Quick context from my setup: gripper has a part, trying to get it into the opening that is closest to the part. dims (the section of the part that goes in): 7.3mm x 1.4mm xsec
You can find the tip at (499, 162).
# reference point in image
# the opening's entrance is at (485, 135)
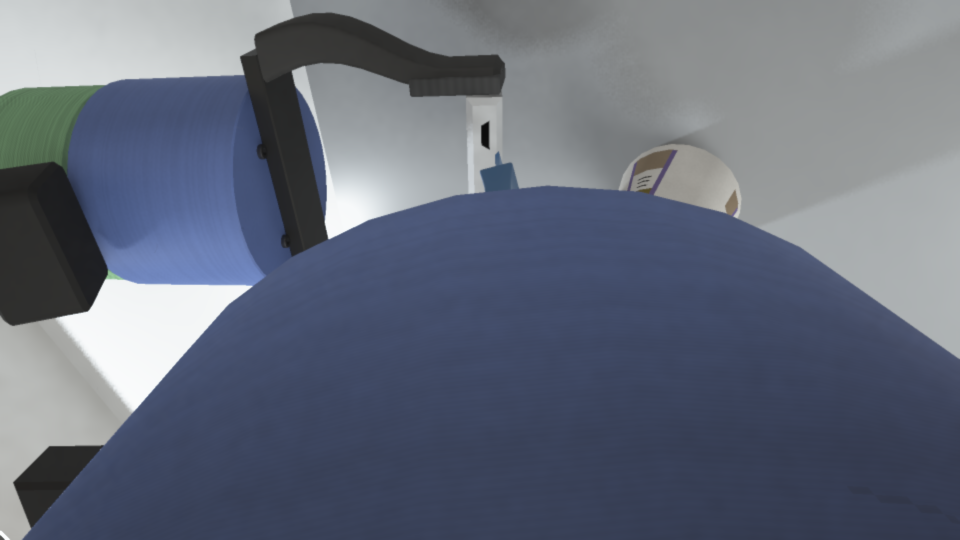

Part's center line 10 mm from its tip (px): (500, 175)
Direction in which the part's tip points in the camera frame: [0.01, -0.52, 0.85]
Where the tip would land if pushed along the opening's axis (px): (497, 143)
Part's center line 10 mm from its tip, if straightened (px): (500, 176)
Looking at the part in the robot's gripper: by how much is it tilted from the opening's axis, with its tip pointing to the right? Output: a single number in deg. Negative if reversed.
1
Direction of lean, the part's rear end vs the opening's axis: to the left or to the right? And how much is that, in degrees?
1° left
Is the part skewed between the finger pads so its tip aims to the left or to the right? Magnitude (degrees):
1° right
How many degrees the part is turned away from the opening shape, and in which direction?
15° counterclockwise
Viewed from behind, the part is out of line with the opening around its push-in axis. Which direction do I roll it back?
Clockwise
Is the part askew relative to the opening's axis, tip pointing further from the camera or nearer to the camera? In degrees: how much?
0°
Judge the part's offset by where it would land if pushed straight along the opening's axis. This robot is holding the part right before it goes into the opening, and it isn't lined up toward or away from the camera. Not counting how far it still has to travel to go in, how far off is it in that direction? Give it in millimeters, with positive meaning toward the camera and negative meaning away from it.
-2.9 mm
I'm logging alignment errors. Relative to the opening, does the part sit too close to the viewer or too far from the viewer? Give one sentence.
It sits too far from the viewer.
